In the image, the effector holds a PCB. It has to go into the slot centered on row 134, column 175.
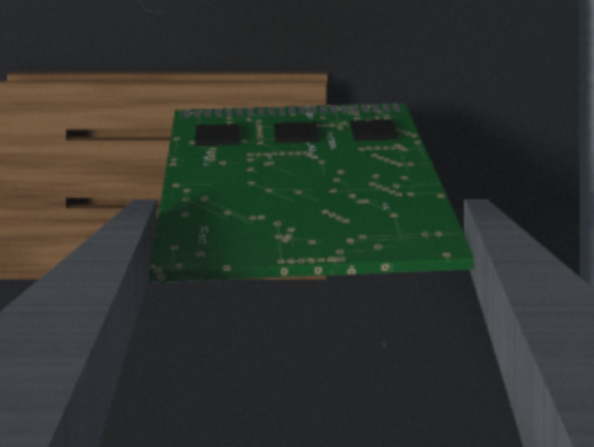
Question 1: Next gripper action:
Swing the PCB's rear end 5 degrees left and 3 degrees closer to the camera, pivoting on its leading end. Shift the PCB 21 mm left and 14 mm farther from the camera. Then push it straight in.

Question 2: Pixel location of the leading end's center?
[290, 109]

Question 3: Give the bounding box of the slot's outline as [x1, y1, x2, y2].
[65, 129, 285, 140]

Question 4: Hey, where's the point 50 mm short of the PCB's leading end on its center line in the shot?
[311, 251]

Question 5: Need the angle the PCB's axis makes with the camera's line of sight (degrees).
22 degrees

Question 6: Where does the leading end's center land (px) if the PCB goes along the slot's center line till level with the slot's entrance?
[292, 91]

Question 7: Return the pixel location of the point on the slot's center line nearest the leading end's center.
[167, 156]
